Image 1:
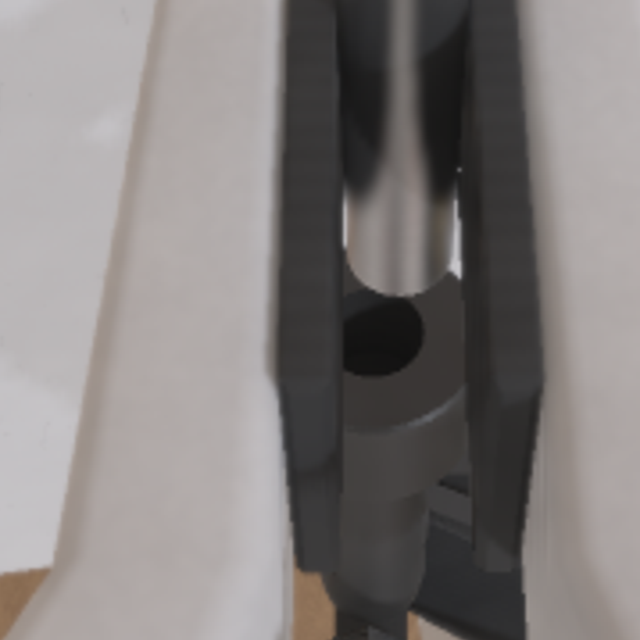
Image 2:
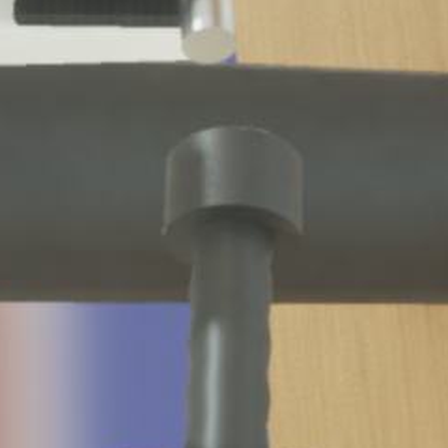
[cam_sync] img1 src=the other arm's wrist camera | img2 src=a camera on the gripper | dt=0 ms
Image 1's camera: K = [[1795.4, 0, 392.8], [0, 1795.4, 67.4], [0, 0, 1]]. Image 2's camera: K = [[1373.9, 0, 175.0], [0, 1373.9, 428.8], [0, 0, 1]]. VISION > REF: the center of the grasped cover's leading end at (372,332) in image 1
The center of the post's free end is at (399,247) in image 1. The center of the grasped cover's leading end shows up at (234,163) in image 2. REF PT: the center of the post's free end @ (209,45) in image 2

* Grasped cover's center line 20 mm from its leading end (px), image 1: (372,479)
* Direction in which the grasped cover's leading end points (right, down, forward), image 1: [0.01, -0.65, -0.76]
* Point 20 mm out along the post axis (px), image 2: (221,203)
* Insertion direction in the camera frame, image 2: [-0.05, -0.92, 0.38]
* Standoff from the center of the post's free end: 1.41 cm
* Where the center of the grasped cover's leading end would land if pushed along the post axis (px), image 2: (225,54)
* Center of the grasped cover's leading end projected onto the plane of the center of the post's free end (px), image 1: (370,220)
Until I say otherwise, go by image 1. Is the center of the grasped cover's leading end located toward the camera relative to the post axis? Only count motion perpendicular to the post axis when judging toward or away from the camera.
No
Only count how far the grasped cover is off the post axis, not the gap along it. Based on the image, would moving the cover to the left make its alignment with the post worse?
Yes
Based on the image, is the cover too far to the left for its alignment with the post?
Yes
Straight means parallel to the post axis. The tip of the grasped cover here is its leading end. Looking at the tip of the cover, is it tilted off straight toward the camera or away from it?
Away
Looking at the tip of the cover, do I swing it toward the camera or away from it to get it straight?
Toward
